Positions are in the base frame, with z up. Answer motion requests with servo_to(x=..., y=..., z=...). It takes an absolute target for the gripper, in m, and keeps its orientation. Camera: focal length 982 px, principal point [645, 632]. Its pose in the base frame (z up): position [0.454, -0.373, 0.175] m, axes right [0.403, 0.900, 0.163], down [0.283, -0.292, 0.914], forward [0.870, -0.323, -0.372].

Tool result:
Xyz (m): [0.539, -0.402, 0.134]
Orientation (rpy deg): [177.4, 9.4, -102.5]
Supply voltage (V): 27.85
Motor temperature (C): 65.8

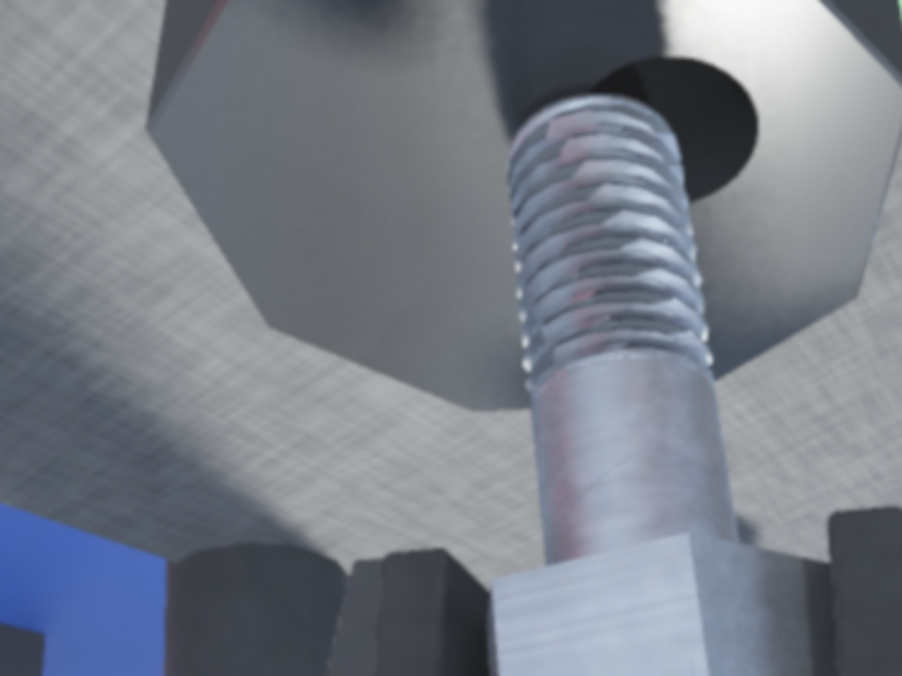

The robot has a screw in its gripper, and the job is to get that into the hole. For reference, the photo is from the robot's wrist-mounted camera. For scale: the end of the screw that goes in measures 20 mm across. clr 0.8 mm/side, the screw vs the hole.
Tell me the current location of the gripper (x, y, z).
[0.539, -0.402, 0.134]
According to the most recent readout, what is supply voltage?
27.85 V
